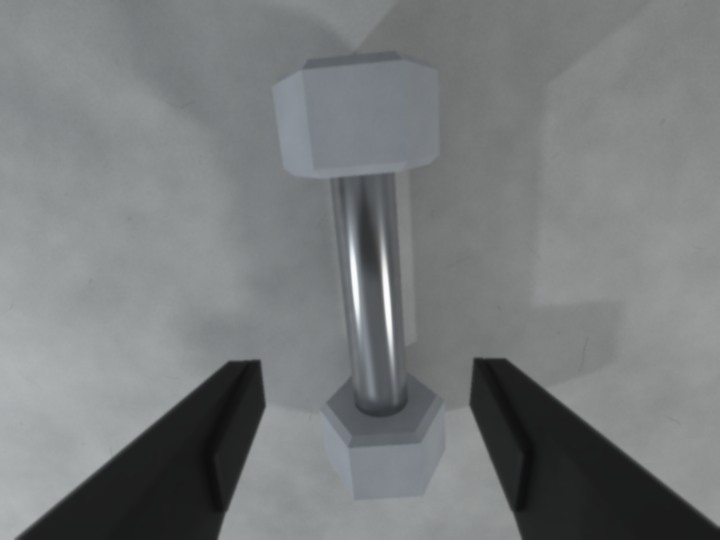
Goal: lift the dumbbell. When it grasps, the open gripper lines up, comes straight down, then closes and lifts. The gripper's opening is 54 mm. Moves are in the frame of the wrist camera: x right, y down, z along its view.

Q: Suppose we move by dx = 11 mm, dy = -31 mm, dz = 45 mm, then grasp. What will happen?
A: It slips out of the fingers as they lift.

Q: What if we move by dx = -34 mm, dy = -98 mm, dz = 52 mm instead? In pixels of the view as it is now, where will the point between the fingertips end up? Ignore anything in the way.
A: (280, 96)

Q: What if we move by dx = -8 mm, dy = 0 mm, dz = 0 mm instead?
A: (335, 382)
